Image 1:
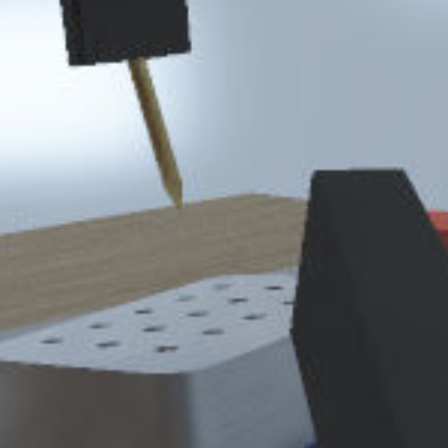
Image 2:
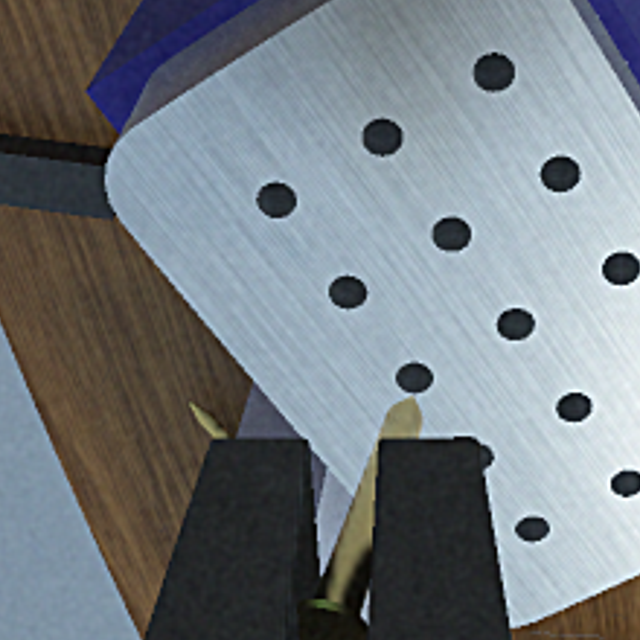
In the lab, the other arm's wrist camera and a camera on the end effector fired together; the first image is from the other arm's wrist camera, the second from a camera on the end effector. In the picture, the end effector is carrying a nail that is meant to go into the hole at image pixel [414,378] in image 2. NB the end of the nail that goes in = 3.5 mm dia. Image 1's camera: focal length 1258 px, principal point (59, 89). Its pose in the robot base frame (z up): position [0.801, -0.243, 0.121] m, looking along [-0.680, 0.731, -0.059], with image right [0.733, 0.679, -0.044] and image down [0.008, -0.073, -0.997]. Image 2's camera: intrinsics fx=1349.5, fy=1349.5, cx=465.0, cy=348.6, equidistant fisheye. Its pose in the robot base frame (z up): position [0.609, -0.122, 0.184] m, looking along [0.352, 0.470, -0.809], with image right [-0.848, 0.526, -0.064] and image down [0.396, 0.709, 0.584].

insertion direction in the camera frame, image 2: [-0.02, -0.54, 0.84]
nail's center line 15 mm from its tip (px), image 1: (158, 136)
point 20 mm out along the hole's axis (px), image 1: (242, 209)
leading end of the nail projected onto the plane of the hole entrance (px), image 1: (194, 326)
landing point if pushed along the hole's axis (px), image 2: (415, 286)
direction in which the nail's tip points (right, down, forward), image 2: [0.10, -0.34, 0.93]
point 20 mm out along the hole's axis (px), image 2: (411, 489)
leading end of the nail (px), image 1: (181, 212)

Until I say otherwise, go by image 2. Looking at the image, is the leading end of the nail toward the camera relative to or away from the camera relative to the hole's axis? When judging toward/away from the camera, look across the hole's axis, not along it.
toward
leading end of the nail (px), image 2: (412, 398)

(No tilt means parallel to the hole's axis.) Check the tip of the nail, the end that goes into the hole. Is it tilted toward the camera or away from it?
Away from it

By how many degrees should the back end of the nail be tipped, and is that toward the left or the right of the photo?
7.3°, toward the right.

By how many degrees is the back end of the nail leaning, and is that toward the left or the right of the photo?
7.3°, toward the left.
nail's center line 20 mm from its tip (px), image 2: (378, 490)
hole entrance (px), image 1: (254, 316)
